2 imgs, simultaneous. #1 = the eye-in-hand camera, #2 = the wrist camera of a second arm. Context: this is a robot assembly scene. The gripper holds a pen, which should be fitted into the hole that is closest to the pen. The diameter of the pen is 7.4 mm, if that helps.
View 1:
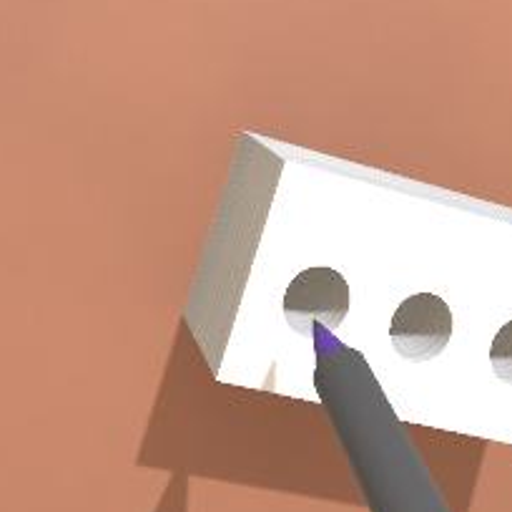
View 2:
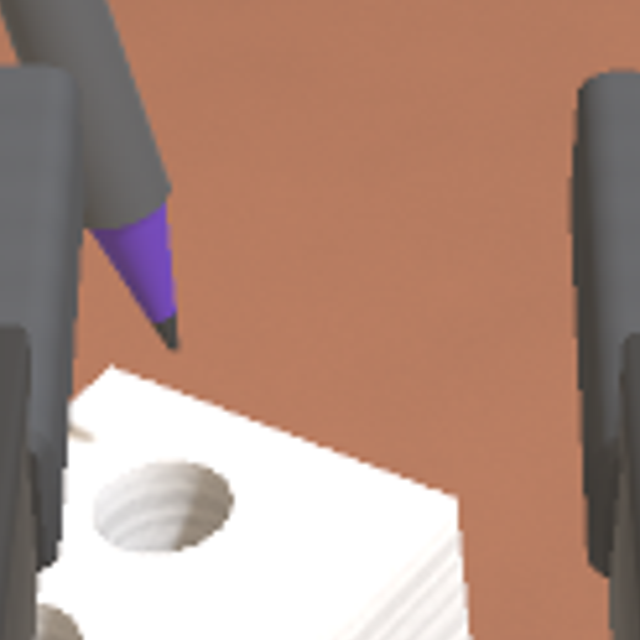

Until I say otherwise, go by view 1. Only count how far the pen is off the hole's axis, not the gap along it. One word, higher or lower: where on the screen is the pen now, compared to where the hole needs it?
higher

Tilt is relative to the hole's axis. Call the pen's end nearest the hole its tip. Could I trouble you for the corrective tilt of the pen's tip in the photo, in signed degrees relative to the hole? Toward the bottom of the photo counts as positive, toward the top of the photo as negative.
+10.8°

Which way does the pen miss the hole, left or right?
left

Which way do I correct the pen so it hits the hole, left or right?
right
